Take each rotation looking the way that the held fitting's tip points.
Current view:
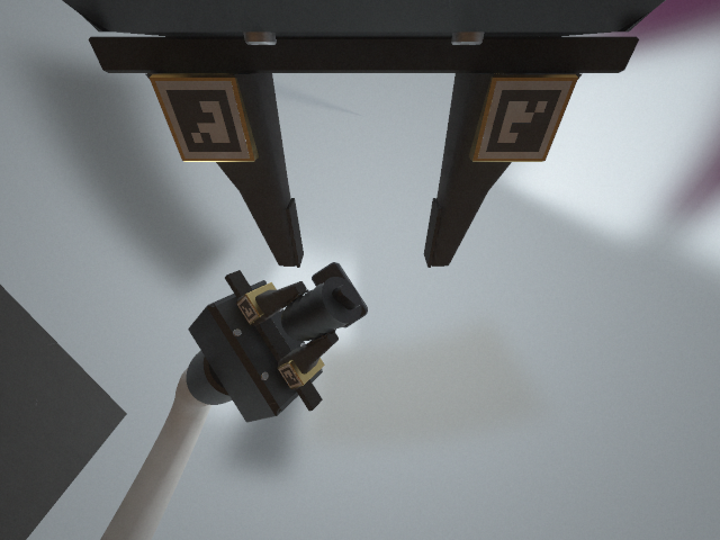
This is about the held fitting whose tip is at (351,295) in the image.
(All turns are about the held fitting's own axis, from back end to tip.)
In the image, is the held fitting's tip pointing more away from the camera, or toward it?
Toward
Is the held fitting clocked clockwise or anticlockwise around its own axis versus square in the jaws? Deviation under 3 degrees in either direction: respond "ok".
Clockwise
